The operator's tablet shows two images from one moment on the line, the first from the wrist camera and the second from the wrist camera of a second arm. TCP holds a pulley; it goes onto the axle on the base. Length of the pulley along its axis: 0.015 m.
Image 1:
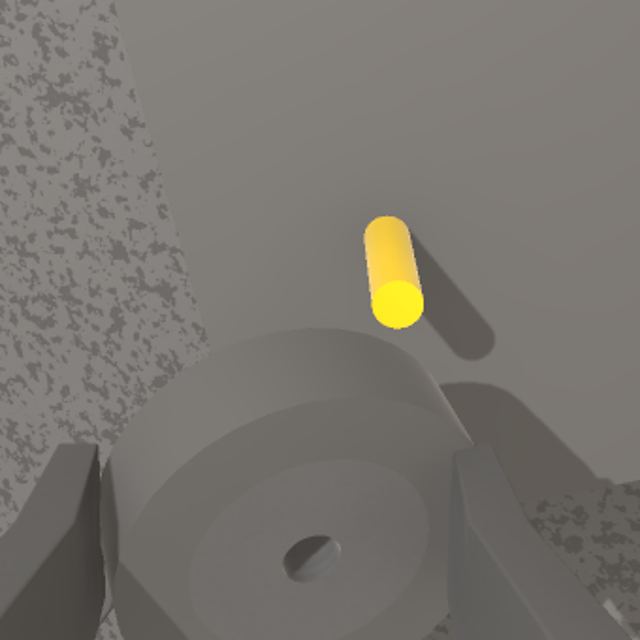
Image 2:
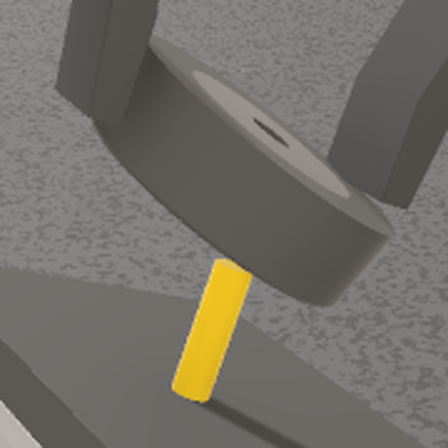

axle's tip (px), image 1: x=397, y=304
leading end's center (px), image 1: x=279, y=477
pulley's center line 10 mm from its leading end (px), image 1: x=300, y=531
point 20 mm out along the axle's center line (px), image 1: x=409, y=373
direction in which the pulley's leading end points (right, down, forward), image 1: [-0.29, -0.42, 0.86]
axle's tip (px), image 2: x=234, y=266
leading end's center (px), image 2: x=212, y=205
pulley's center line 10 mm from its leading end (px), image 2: x=252, y=156
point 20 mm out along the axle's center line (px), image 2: x=272, y=160
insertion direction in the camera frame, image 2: [-0.32, 0.93, 0.16]
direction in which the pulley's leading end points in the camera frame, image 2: [-0.61, 0.76, 0.20]
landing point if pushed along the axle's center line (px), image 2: x=186, y=280
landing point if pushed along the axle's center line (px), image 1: x=281, y=428
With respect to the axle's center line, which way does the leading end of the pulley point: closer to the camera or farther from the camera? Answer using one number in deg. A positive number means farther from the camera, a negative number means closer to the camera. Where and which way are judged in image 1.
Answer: -11
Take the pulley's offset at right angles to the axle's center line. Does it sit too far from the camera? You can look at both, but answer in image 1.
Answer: Yes.
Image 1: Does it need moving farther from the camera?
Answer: No.
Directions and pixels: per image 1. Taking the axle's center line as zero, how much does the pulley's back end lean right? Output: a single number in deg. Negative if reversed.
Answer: 16
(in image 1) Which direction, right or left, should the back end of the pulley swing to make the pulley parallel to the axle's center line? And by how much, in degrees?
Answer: left, 16 deg
